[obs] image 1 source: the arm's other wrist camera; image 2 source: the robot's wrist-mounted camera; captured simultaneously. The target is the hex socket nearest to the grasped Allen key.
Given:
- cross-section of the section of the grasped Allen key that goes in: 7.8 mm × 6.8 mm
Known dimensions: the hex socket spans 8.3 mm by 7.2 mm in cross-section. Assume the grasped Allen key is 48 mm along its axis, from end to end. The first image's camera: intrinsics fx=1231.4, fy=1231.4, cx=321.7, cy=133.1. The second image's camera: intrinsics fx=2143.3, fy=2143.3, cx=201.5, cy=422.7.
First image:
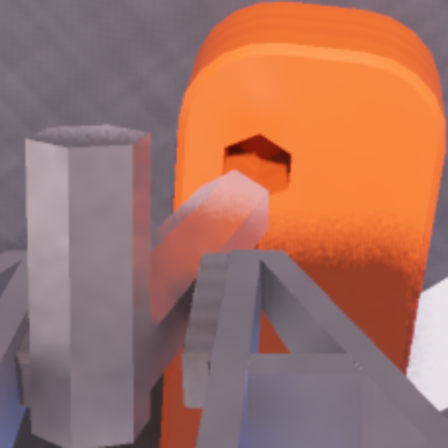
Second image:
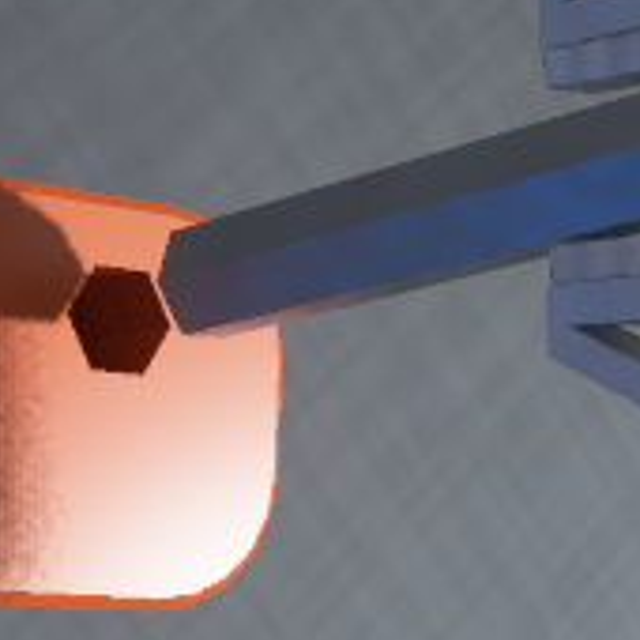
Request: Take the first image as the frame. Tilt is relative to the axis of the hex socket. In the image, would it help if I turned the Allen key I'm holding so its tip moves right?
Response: No
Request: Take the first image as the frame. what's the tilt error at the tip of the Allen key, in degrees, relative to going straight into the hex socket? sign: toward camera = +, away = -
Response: -15.1°
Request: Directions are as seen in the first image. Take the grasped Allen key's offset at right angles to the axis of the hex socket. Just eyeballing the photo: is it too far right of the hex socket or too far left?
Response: It's too far left.
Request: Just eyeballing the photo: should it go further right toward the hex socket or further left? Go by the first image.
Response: It should go further right.
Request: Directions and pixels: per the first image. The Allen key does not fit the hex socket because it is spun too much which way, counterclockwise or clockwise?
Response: counterclockwise
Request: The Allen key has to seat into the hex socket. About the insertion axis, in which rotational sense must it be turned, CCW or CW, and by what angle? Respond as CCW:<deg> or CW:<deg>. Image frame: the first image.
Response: CW:5.9
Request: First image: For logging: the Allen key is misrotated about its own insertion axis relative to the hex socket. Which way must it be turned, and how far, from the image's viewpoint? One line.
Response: clockwise 5.9 degrees
